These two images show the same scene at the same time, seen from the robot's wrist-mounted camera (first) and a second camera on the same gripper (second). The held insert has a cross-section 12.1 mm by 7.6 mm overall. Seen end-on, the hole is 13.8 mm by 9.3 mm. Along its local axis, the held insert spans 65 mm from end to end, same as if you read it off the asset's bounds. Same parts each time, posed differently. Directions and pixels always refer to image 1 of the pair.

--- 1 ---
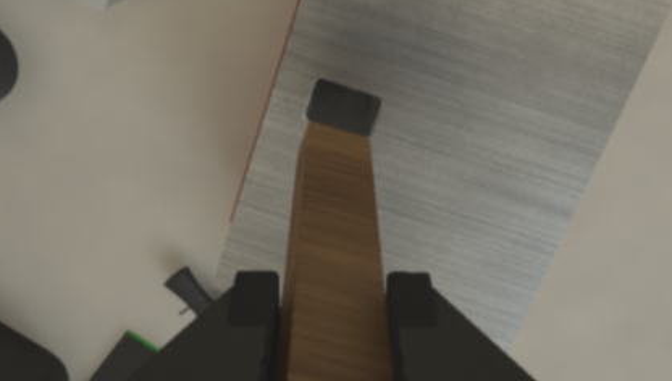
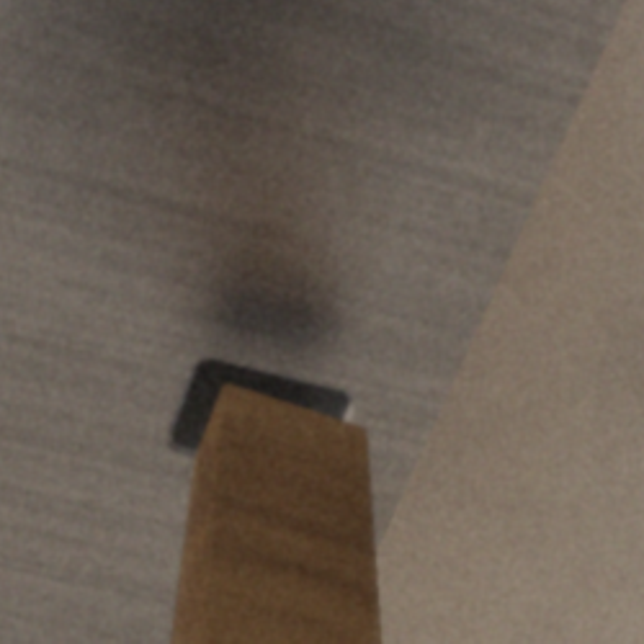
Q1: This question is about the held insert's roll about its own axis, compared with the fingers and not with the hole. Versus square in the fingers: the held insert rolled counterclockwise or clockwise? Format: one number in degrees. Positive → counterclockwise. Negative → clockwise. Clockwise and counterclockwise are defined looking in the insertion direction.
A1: -18.1

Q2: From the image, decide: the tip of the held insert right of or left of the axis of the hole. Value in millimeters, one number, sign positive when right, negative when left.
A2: -0.7

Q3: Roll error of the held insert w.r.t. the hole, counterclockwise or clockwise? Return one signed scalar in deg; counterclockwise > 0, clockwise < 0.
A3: -1.1

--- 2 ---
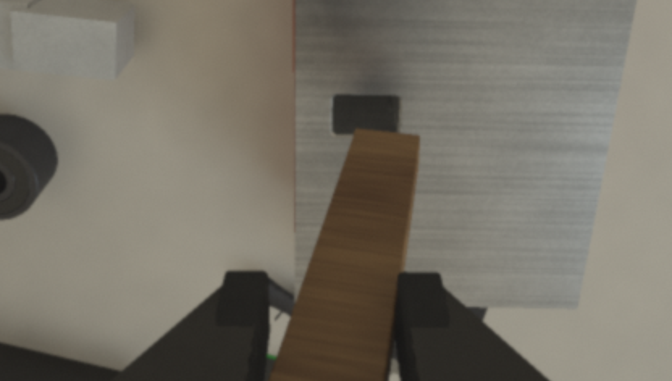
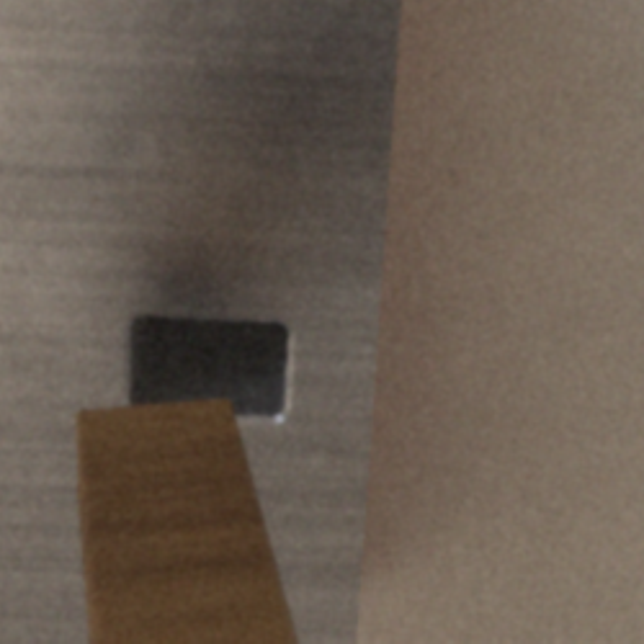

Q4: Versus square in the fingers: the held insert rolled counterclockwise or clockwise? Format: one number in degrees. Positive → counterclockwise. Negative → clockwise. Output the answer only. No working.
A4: 0.0

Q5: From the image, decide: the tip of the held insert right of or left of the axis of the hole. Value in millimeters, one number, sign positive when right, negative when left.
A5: 3.4

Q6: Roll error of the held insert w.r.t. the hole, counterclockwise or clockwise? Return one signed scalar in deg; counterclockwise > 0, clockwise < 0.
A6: 0.8

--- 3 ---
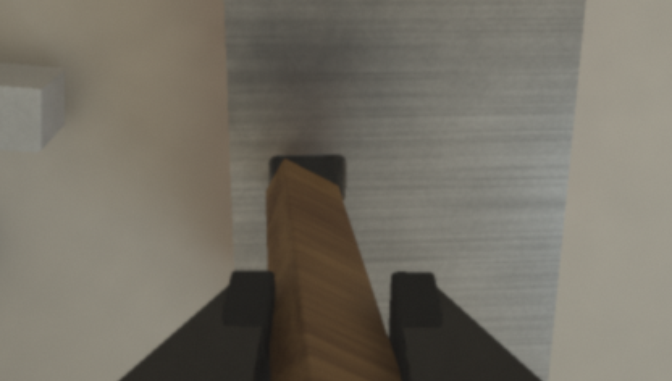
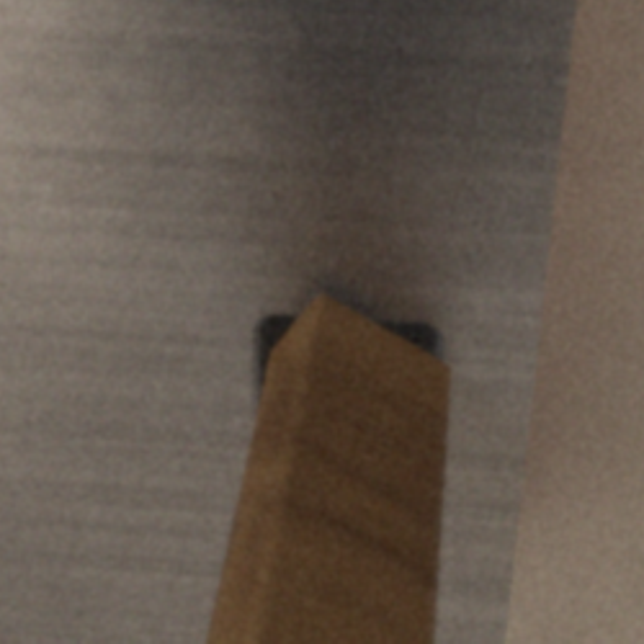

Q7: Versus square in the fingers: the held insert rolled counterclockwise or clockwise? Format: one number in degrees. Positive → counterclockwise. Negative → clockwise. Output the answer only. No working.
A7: -29.5

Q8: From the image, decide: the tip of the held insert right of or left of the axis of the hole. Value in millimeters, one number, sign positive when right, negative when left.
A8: -1.1

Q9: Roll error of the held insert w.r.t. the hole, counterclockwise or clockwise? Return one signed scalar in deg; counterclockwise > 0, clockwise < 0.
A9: -30.3

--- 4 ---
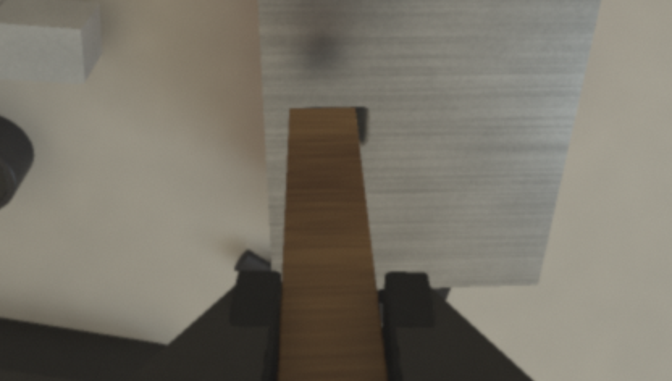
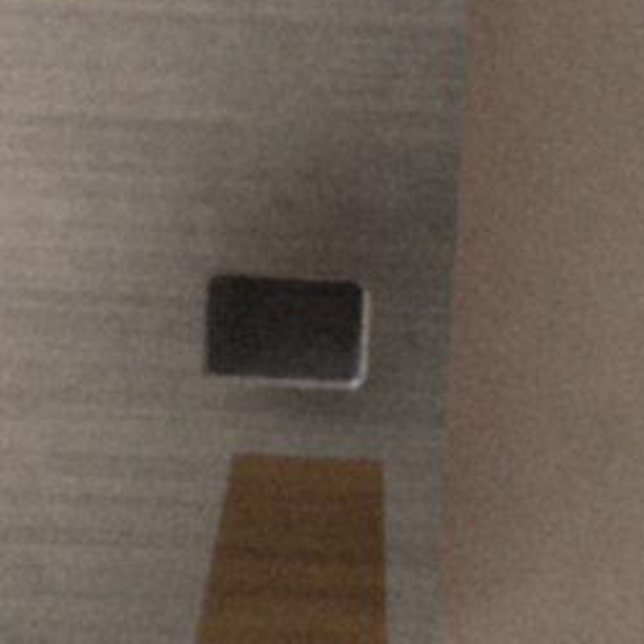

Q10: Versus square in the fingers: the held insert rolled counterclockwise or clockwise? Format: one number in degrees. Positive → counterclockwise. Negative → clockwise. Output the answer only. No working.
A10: -0.2

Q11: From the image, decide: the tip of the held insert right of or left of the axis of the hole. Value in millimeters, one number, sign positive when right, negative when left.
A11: -2.3

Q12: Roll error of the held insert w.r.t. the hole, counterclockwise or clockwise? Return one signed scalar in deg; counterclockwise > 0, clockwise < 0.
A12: 0.0

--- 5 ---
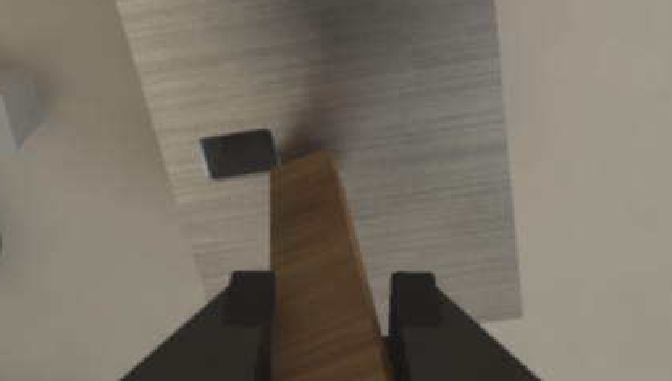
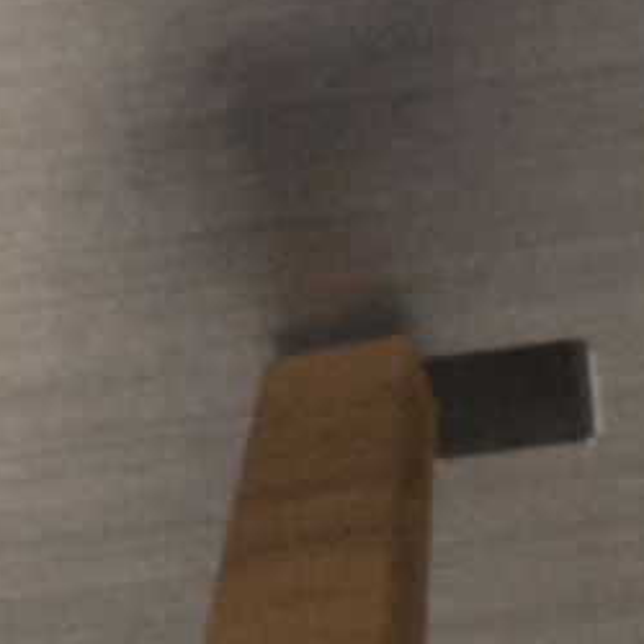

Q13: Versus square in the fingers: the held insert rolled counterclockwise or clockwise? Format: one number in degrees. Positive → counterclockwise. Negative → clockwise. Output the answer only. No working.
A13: 20.3

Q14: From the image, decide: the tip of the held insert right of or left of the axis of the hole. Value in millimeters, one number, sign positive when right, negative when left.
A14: 13.2

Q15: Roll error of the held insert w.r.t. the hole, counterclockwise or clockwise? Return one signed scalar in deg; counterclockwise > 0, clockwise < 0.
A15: 9.8

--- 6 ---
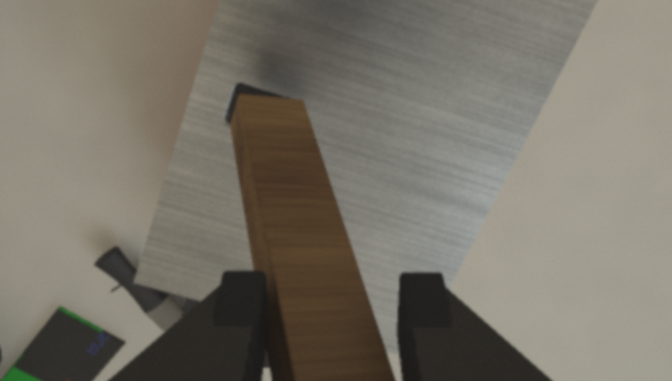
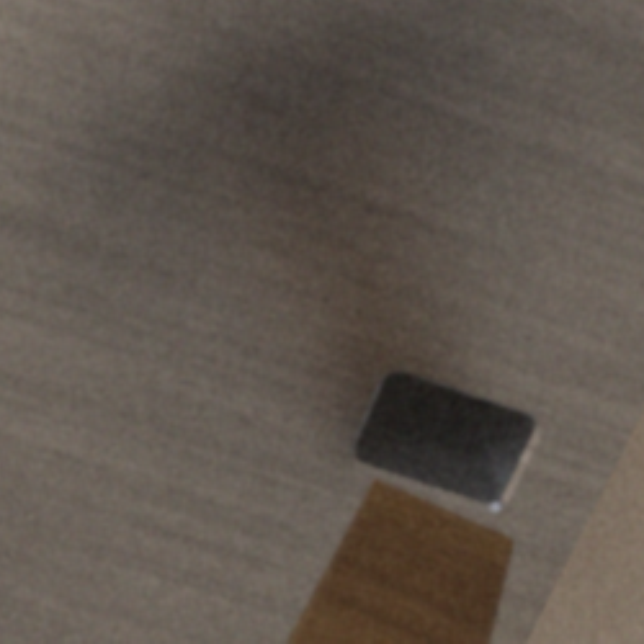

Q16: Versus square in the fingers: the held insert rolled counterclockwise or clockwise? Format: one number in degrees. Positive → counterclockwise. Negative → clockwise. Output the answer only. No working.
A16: -17.2

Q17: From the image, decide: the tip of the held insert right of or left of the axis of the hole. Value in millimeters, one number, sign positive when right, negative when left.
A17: 0.7

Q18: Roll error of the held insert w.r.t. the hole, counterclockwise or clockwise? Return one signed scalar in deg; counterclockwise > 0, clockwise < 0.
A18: 3.2
